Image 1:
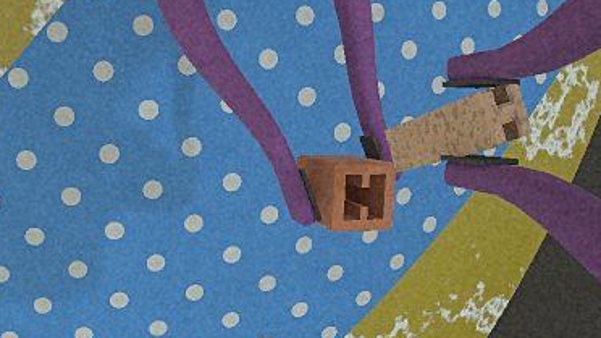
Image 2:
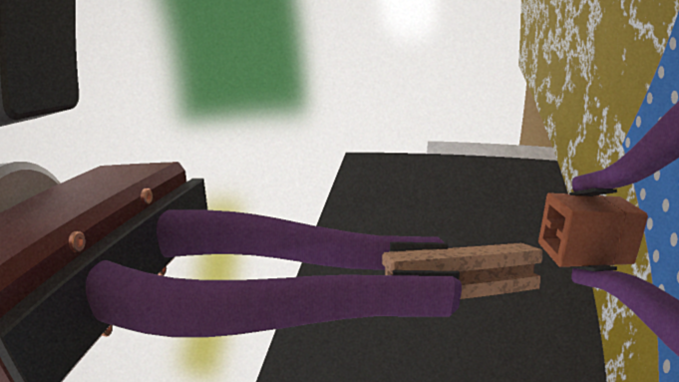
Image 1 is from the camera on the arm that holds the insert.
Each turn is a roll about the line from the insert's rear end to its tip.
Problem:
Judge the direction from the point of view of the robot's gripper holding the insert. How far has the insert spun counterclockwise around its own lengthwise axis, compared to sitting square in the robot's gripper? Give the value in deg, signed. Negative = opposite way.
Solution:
15
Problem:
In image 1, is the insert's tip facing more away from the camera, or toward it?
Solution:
away
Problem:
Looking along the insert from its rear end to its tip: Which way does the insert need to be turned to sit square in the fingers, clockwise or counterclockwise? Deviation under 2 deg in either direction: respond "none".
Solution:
clockwise
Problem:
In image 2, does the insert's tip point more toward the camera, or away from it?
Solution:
away
